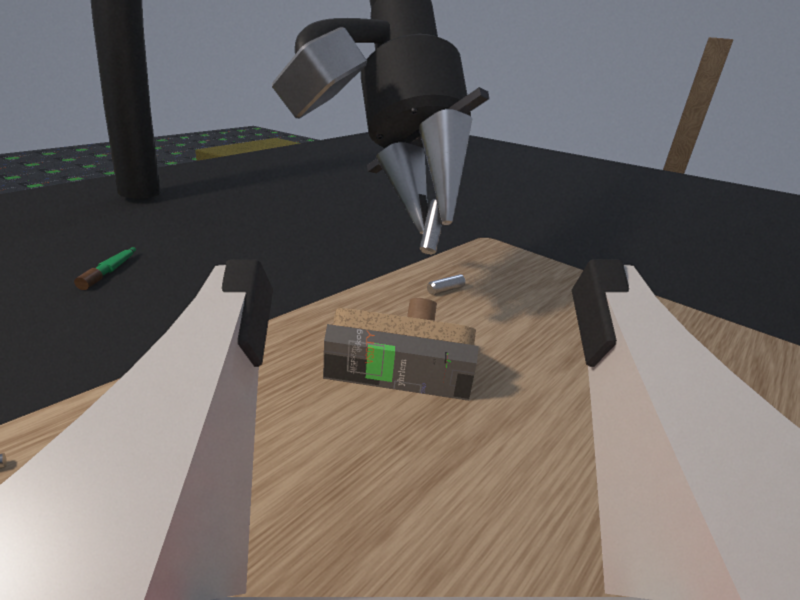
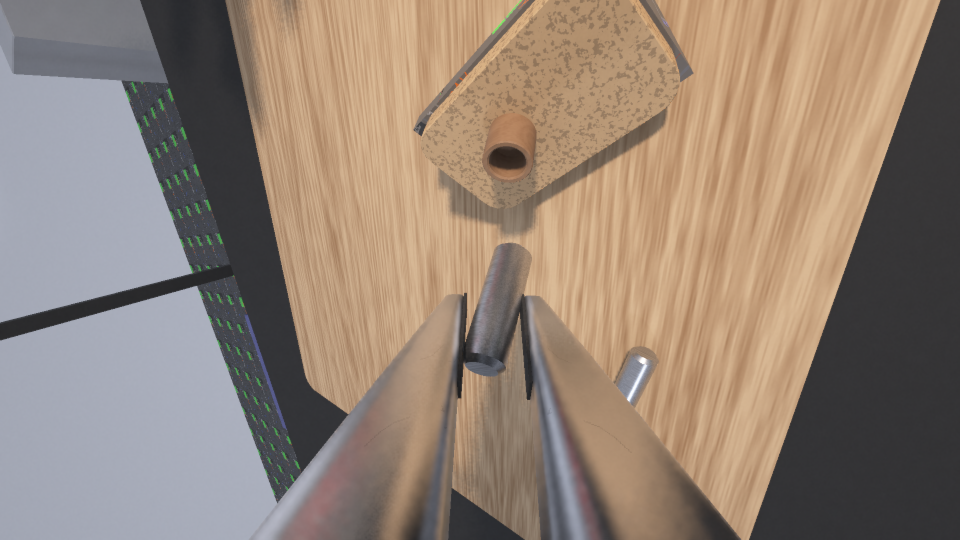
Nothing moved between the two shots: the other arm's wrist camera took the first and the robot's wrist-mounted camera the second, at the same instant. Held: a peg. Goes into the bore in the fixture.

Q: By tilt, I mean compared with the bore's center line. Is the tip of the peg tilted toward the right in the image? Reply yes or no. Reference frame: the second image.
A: yes
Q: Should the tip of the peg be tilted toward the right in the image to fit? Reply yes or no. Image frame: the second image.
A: no
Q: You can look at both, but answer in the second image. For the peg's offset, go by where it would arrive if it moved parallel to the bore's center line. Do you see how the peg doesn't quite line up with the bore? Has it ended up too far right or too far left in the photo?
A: It's ended up too far right.
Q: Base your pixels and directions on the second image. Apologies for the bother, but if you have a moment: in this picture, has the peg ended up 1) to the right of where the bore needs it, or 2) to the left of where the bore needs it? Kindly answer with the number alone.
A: 1
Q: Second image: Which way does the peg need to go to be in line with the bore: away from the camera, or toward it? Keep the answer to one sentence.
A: It needs to go toward the camera.
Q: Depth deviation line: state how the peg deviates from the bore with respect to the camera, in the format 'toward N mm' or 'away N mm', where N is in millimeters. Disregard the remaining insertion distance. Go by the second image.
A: away 2.4 mm
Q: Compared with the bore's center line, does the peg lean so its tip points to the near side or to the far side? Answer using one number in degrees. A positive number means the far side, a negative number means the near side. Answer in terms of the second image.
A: -1
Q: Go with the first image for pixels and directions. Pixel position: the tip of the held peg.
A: [427, 252]
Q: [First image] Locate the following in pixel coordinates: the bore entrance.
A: [423, 301]
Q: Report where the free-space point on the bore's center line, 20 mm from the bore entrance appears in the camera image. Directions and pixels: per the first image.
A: [427, 270]
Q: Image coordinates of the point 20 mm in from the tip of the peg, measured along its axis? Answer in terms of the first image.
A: [434, 223]
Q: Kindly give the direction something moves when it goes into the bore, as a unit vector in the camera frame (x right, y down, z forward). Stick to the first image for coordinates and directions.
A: [-0.15, 0.96, -0.23]
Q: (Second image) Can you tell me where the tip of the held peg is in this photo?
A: [513, 251]
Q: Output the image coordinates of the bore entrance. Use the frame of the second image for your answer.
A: [507, 163]
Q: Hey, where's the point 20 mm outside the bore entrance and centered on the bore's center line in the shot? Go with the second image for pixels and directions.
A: [499, 206]
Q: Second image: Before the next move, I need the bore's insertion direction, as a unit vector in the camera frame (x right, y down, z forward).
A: [0.16, -0.80, 0.57]
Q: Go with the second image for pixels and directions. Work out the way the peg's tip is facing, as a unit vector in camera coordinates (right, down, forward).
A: [0.26, -0.79, 0.55]
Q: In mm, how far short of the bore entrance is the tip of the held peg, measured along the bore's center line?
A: 34.2 mm
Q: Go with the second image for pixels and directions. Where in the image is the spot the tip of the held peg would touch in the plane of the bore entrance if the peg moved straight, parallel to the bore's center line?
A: [524, 172]
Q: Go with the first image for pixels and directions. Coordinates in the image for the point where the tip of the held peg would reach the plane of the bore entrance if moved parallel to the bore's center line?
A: [420, 303]
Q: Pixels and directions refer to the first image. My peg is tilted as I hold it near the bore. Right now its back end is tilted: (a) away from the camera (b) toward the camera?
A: b
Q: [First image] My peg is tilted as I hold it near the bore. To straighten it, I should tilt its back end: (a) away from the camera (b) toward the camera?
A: a
